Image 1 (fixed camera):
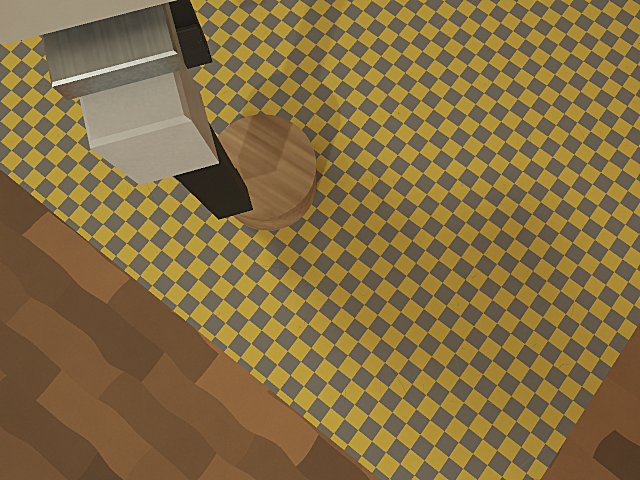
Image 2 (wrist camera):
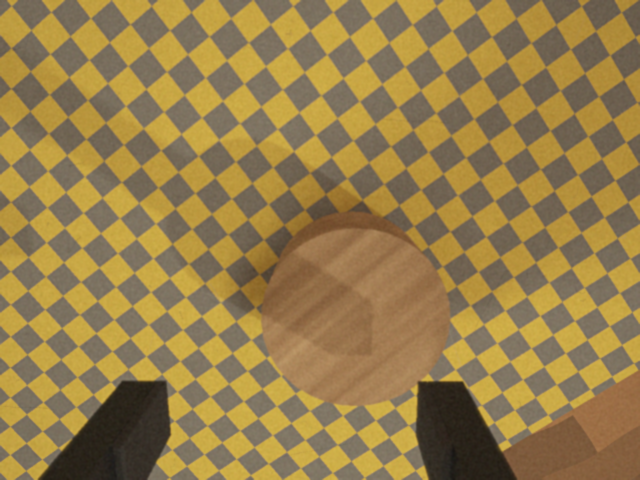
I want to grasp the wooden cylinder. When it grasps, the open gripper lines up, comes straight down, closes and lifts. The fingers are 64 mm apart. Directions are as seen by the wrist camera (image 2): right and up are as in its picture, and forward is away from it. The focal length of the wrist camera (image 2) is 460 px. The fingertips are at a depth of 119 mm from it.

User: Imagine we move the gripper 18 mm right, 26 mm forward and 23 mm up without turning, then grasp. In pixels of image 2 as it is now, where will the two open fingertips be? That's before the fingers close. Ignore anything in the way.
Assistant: (254, 306) and (457, 306)

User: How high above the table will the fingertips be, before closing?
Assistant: 18 mm

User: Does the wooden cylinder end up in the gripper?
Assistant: Yes.

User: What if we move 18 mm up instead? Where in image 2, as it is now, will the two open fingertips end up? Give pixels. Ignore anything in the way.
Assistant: (169, 338) and (416, 338)

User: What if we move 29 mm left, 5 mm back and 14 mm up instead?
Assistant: (48, 359) and (304, 359)
